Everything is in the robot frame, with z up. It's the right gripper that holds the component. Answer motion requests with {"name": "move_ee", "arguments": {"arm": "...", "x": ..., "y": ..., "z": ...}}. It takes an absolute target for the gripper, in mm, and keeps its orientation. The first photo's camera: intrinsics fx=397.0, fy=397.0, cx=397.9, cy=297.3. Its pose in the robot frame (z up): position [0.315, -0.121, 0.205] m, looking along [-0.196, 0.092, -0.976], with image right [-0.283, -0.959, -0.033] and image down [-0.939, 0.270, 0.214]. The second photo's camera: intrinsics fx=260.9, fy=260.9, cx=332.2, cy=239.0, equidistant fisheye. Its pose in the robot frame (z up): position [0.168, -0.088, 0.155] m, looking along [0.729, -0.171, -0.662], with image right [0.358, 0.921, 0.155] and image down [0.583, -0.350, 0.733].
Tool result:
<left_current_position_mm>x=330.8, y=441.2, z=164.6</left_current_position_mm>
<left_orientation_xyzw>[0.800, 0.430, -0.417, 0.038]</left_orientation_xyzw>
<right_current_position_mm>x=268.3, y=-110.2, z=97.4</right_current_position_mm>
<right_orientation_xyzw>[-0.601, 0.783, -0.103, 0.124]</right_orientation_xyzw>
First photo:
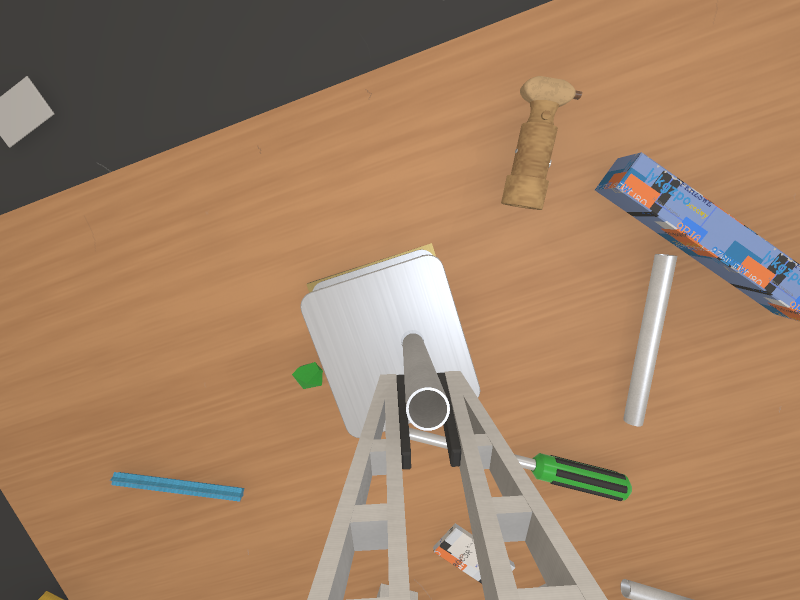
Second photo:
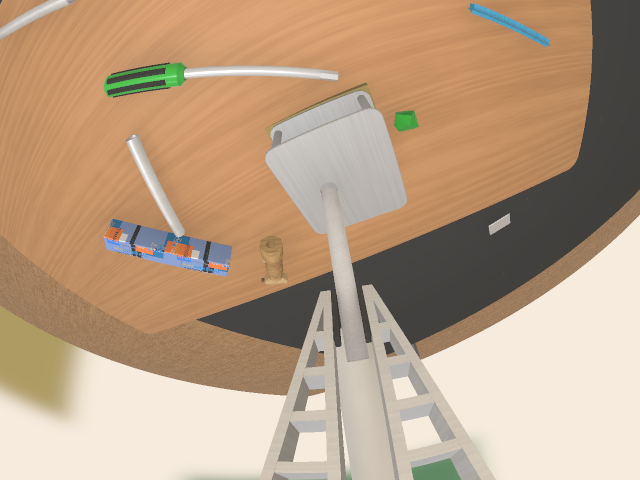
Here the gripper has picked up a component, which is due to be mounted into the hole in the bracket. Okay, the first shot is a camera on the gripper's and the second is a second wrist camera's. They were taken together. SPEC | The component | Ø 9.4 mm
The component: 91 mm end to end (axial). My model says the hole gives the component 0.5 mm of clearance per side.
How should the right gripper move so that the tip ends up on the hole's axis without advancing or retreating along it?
{"name": "move_ee", "arguments": {"arm": "right", "x": 268.3, "y": -110.2, "z": 97.4}}

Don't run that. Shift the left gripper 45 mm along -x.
{"name": "move_ee", "arguments": {"arm": "left", "x": 285.8, "y": 441.2, "z": 164.6}}

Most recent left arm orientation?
[0.800, 0.430, -0.417, 0.038]
